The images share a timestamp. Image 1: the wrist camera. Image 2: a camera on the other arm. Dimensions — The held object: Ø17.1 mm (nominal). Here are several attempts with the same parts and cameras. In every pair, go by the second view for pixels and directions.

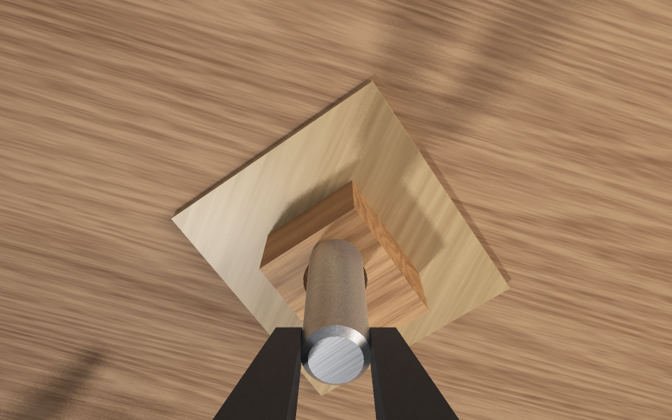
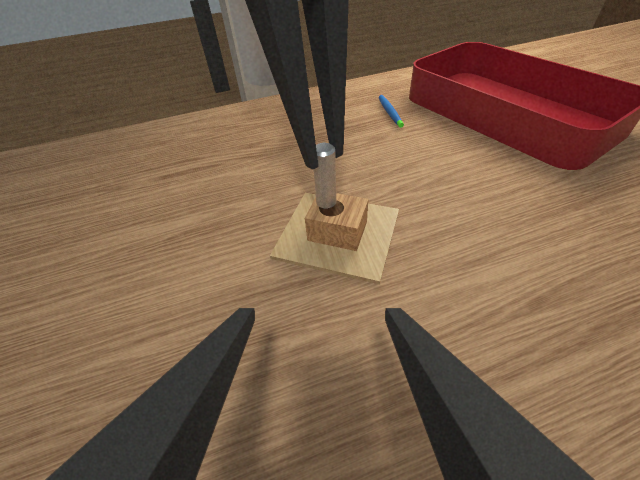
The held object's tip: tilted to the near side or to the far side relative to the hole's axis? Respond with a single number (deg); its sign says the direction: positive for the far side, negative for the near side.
0.0
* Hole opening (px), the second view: (331, 207)
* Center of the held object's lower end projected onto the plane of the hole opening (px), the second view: (326, 203)

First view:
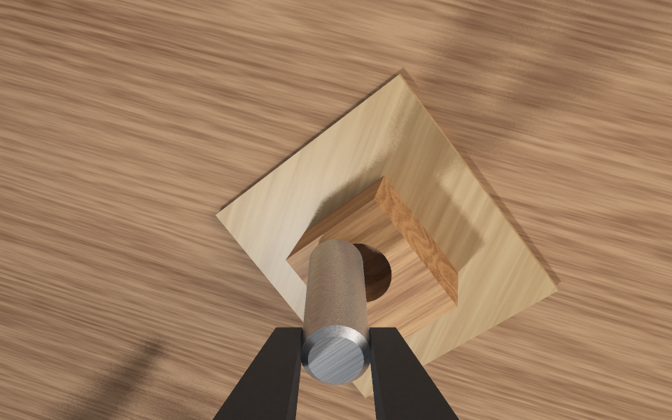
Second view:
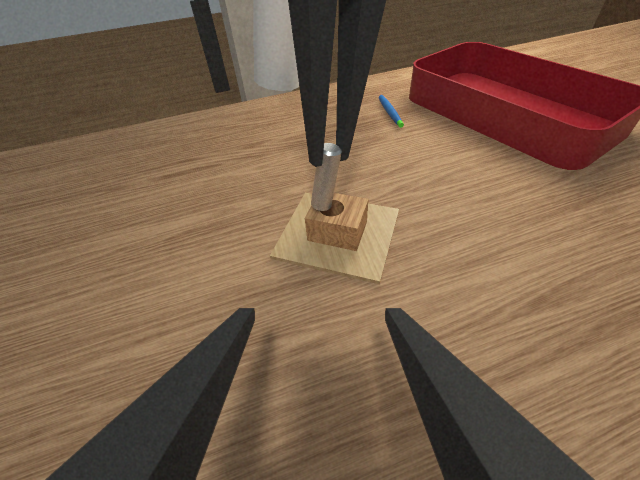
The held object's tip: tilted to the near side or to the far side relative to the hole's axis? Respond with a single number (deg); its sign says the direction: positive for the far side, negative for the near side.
-3.6
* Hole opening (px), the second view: (331, 207)
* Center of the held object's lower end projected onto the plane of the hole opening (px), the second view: (321, 208)
